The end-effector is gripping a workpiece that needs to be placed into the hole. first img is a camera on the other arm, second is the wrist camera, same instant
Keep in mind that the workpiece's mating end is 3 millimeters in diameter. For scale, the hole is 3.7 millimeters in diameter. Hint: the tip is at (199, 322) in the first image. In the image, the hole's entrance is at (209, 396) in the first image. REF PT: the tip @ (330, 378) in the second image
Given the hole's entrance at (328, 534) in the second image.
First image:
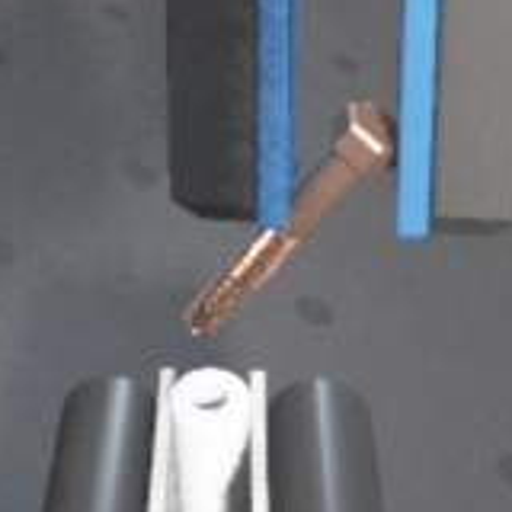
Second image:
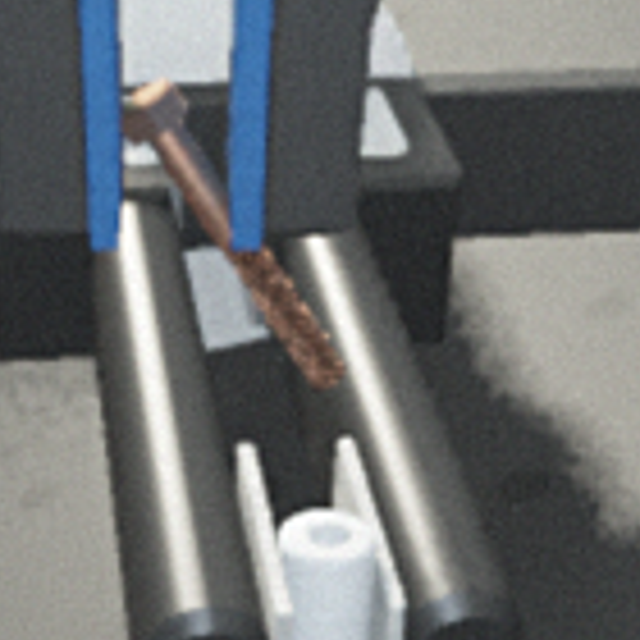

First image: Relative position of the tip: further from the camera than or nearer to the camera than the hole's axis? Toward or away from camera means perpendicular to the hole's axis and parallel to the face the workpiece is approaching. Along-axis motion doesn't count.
nearer
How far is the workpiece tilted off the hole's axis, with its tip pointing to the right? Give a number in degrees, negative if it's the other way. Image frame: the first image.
-32
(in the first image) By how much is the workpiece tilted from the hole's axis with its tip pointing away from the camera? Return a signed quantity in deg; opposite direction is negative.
10
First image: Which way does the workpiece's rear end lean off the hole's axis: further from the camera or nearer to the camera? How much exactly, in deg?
10 degrees nearer
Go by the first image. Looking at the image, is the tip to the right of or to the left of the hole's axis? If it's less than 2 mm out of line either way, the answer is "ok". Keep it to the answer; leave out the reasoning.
ok
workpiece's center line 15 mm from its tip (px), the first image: (296, 217)
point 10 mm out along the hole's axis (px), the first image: (204, 315)
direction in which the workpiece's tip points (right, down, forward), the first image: [-0.43, 0.67, 0.60]
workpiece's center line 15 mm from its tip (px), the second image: (224, 221)
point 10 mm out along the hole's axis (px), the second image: (333, 422)
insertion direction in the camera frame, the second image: [0.00, 0.89, 0.46]
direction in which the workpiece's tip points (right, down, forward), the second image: [0.55, 0.76, 0.34]
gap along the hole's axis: 12.1 mm
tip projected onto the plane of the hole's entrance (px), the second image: (324, 513)
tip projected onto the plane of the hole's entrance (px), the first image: (206, 422)
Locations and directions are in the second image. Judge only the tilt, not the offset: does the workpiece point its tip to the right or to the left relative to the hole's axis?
right
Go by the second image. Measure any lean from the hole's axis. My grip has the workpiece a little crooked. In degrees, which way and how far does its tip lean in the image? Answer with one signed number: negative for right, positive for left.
-33°
